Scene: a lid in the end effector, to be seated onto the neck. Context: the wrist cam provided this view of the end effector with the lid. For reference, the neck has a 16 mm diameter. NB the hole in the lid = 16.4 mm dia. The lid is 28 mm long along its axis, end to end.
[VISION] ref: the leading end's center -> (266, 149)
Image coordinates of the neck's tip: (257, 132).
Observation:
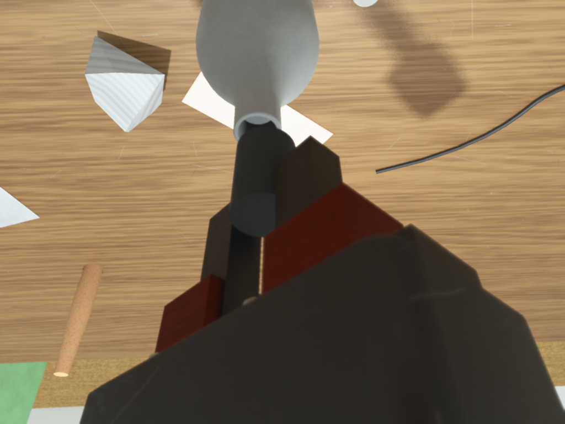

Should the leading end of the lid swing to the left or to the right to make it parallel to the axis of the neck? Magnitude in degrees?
left, 2.2°

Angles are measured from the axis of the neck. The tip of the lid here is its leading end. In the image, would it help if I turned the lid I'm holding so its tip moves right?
No

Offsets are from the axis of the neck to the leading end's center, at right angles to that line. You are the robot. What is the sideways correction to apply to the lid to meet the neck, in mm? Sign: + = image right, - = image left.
-2.8 mm

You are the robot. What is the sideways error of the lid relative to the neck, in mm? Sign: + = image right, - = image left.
+2.8 mm

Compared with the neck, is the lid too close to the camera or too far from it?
Too far

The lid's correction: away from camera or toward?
Toward the camera.

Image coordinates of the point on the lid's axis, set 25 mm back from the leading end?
(264, 208)

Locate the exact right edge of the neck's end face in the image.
(282, 132)

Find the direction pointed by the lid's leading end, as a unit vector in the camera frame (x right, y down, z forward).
[0.00, -0.76, 0.65]

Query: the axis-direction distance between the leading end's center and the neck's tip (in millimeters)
5.8 mm

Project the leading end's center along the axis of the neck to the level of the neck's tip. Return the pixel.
(266, 137)

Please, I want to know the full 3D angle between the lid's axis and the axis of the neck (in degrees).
2.4°
